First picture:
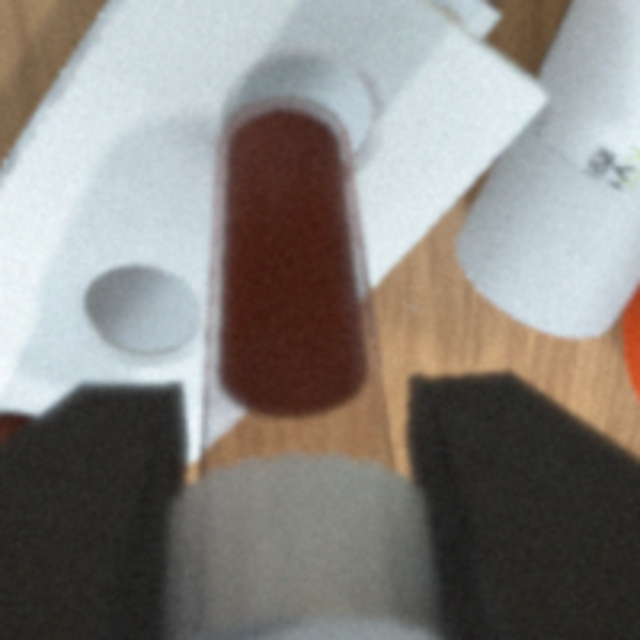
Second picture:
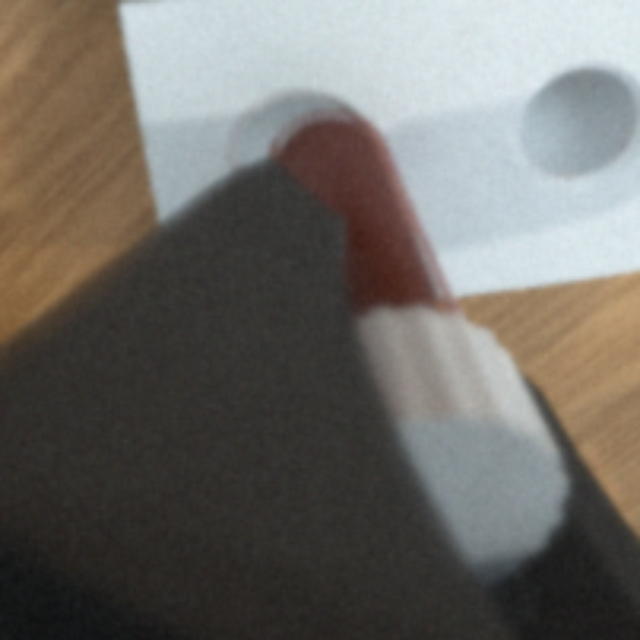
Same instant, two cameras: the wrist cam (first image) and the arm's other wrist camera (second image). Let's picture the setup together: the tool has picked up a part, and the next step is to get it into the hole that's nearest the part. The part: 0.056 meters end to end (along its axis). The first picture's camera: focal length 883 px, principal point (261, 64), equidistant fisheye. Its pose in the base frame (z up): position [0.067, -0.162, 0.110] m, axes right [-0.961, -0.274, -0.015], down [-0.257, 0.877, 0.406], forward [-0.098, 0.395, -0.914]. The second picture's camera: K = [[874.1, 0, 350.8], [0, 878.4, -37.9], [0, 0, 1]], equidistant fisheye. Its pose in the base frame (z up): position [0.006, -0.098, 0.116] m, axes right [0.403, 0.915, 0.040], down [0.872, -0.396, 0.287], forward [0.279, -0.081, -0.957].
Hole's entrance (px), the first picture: (303, 123)
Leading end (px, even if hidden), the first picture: (283, 146)
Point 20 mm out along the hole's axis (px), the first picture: (309, 230)
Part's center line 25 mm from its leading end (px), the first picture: (290, 322)
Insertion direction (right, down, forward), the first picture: [0.02, -0.41, 0.91]
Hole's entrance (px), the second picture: (300, 157)
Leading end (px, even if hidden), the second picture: (327, 163)
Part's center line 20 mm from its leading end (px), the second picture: (349, 247)
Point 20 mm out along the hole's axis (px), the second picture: (298, 258)
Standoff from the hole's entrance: 1.0 mm
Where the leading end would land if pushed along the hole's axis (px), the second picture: (327, 158)
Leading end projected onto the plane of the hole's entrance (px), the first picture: (283, 142)
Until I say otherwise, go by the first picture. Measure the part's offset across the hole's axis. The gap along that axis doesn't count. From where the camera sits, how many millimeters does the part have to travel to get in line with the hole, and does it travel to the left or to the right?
2.2 mm, to the right
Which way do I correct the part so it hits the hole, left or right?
right
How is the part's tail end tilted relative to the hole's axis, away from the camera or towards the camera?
Away
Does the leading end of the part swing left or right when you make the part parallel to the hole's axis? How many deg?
1 degree right
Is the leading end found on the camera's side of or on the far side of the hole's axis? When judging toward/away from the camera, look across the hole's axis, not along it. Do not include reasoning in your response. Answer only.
Far side
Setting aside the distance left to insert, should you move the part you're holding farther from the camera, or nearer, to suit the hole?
Nearer
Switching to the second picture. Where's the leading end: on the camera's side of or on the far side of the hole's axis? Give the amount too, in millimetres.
0.1 mm to the far side
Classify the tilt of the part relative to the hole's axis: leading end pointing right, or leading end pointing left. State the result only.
Left
